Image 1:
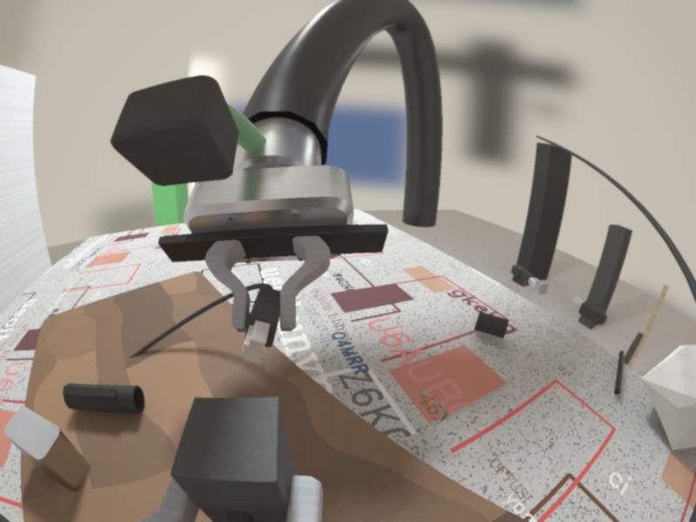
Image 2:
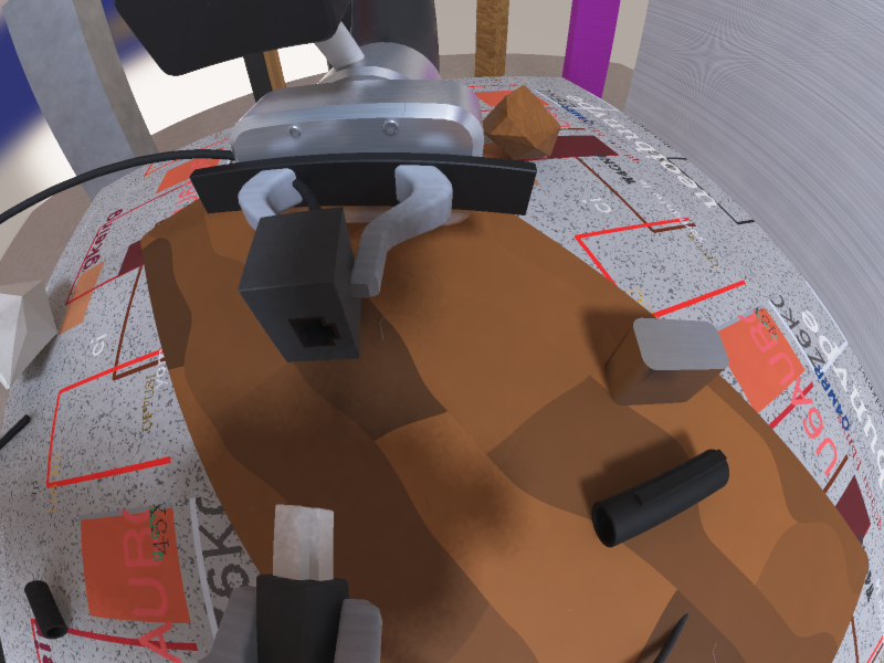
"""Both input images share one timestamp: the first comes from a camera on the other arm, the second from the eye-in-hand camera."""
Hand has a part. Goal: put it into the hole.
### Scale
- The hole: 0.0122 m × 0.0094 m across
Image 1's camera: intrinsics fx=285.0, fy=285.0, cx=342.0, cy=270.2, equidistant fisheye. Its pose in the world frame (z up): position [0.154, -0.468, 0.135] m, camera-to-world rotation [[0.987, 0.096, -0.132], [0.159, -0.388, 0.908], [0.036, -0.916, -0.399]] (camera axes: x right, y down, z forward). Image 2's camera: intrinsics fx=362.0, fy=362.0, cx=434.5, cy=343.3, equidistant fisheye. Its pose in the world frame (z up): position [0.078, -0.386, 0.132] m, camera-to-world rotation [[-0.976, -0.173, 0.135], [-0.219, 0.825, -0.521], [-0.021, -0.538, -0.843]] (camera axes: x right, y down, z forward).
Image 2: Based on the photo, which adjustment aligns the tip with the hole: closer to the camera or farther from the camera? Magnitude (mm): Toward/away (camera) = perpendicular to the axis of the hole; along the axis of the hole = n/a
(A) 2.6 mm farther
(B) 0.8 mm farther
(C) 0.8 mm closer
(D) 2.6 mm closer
A
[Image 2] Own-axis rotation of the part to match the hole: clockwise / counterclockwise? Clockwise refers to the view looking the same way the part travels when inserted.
clockwise
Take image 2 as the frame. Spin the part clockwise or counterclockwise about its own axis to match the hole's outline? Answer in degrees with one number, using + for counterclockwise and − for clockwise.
-19
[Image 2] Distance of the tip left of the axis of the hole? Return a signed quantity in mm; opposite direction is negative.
-0.2
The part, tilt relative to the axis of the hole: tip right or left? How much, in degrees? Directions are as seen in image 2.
right, 3 degrees
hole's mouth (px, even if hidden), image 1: (246, 441)
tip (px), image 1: (255, 352)
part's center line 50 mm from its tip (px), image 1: (270, 297)
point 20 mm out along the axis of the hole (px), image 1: (252, 396)
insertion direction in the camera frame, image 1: [0.15, 0.34, -0.93]
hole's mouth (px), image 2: (312, 332)
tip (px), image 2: (305, 508)
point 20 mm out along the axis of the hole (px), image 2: (306, 406)
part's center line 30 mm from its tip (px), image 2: (304, 644)
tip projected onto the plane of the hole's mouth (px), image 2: (313, 327)
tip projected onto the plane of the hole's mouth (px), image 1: (241, 437)
